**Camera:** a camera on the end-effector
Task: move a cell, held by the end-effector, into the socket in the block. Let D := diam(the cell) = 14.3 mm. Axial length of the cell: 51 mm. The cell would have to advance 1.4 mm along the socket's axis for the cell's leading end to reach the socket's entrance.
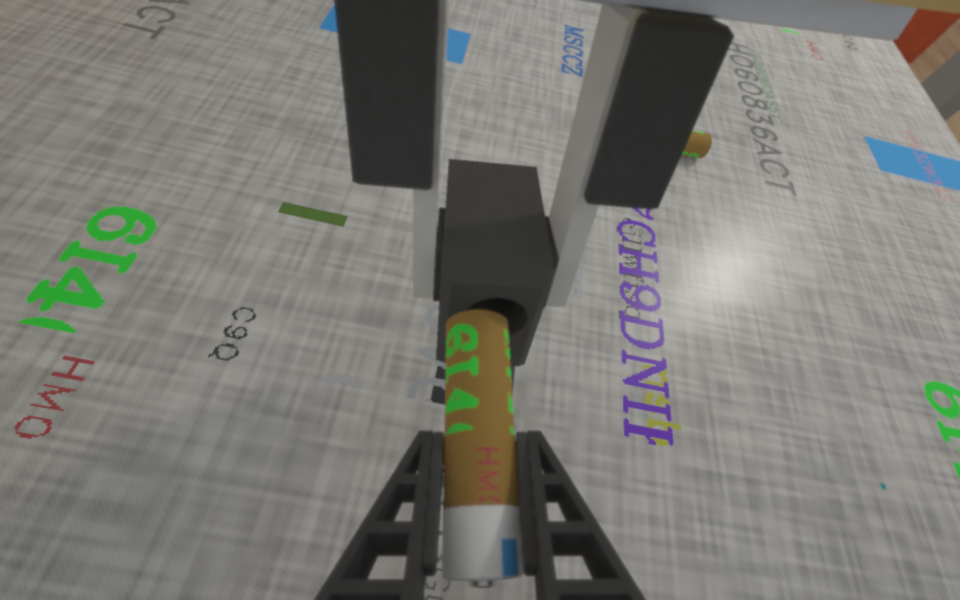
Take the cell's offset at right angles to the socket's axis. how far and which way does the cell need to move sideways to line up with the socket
4.4 mm right
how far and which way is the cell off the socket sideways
4.4 mm left
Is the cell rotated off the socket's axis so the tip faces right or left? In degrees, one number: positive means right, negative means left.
-1
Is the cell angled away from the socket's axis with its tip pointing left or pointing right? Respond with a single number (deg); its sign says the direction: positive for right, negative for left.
-1
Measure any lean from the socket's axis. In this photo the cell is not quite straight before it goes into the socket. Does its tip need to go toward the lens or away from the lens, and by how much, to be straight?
Away from the lens, 11°
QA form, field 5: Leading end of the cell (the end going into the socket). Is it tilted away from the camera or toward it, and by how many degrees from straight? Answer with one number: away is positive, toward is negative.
-11°
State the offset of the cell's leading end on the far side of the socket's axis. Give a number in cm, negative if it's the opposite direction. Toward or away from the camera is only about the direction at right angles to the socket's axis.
-0.02
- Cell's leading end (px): (476, 323)
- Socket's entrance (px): (495, 318)
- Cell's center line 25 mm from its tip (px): (479, 432)
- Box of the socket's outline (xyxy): [463, 297, 527, 337]
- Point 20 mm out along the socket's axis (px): (499, 395)
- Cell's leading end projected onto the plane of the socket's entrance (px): (476, 318)
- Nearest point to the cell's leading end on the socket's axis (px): (495, 323)
